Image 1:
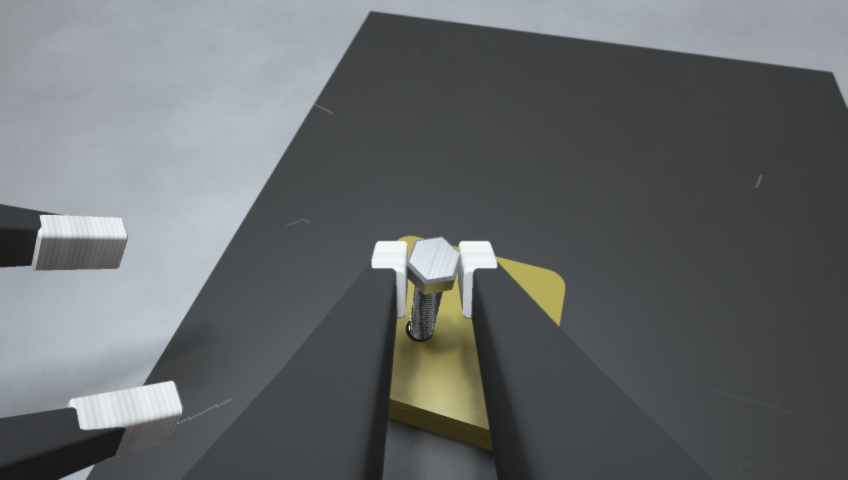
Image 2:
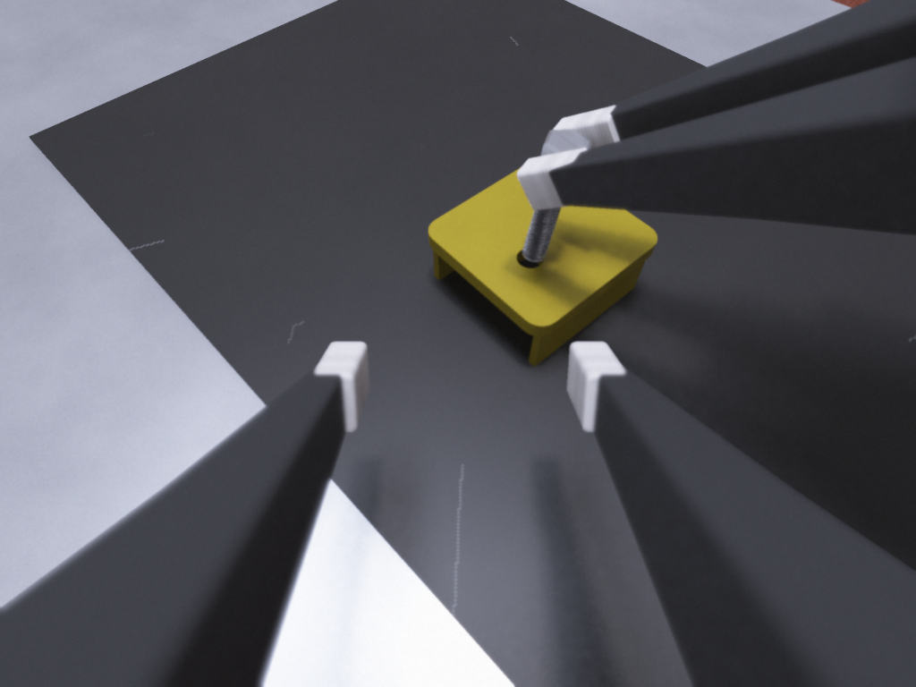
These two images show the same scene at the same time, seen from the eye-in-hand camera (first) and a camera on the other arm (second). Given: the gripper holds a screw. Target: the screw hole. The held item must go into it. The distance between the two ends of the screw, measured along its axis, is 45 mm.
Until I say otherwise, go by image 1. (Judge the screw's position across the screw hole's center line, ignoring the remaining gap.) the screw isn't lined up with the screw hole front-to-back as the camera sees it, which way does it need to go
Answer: back, away from the camera
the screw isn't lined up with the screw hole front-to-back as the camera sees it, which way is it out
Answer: forward, toward the camera
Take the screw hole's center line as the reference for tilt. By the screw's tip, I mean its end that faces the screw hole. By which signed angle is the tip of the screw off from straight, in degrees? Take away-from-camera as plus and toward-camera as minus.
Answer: +5°
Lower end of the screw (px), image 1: x=421, y=328
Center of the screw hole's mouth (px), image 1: x=419, y=328
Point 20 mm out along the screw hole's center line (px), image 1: x=419, y=297
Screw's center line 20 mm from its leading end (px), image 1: x=426, y=301
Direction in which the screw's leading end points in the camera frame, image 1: [-0.08, 0.53, 0.84]
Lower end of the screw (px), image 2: x=533, y=254
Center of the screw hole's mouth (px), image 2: x=529, y=258
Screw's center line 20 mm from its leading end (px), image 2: x=547, y=209
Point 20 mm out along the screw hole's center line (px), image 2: x=536, y=215
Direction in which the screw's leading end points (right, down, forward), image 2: [-0.11, 0.57, 0.82]
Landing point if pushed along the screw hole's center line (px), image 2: x=532, y=258
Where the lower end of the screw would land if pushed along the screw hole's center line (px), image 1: x=421, y=331
